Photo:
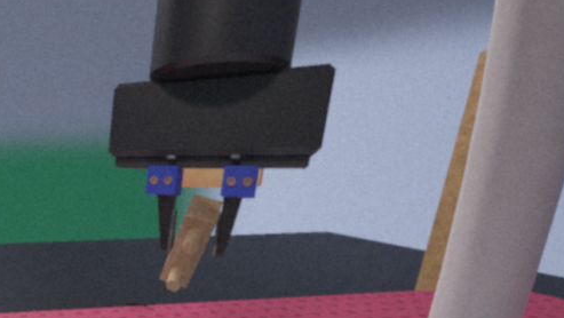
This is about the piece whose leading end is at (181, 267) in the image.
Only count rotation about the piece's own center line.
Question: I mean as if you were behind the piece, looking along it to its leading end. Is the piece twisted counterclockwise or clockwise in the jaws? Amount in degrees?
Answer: counterclockwise, 16 degrees
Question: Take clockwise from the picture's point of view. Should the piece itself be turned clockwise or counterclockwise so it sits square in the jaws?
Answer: counterclockwise
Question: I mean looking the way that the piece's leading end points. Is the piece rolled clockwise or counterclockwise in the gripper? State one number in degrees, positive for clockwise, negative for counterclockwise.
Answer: -16
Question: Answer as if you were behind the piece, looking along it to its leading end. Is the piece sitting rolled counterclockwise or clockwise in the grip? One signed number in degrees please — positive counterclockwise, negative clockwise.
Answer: 16
